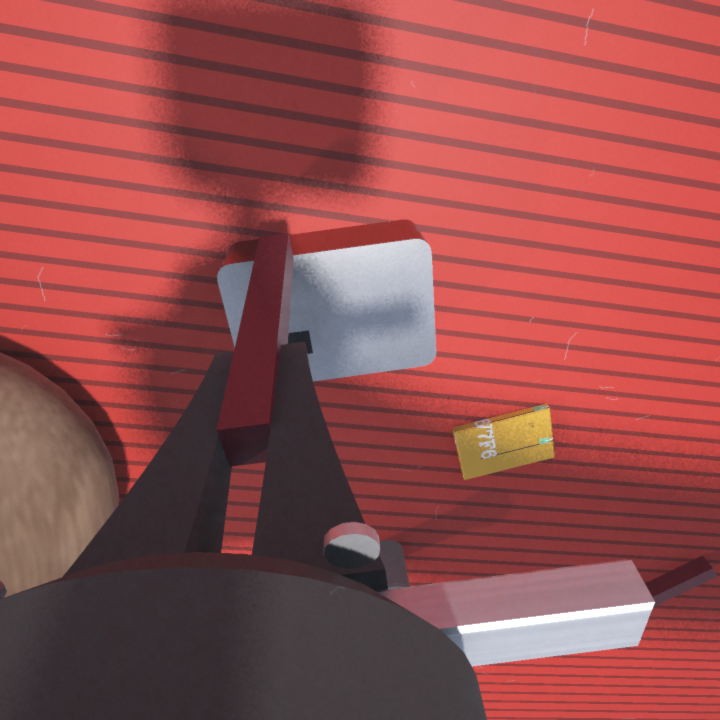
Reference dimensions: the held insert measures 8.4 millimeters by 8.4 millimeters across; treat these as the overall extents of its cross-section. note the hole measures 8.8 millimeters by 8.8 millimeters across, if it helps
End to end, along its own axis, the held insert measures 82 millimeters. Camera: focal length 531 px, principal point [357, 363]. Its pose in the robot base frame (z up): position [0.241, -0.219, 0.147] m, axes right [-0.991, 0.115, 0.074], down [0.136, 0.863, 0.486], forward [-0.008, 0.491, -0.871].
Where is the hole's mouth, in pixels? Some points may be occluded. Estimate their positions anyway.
[298, 343]
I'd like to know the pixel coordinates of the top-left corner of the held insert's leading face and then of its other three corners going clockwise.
[259, 236], [288, 232], [293, 260], [265, 263]
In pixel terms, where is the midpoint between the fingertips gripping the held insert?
[263, 355]
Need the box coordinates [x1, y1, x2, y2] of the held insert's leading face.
[259, 232, 293, 263]
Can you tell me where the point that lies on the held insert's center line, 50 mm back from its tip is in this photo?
[263, 341]
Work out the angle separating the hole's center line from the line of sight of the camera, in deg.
27°
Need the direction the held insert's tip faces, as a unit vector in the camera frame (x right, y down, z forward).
[-0.07, -0.57, 0.82]
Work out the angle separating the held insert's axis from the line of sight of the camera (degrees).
23°
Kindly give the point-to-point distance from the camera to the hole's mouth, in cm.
17.9 cm
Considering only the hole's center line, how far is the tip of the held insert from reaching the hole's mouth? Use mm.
7.7 mm
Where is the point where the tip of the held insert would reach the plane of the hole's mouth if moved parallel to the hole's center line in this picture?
[278, 241]
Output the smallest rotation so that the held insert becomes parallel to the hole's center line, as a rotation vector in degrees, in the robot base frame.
[6, -1, 0]
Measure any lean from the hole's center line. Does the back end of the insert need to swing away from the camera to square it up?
No
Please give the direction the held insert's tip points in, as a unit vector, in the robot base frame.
[-0.02, -0.10, -0.99]
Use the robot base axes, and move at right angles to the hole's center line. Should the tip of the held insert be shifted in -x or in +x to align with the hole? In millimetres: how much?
0.0 mm
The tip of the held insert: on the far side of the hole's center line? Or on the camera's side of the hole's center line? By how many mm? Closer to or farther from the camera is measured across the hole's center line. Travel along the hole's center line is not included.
camera's side, 33.8 mm
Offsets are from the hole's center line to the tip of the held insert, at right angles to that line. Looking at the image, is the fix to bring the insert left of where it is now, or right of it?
The fix is to bring it right.
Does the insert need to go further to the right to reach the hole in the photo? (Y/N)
Y
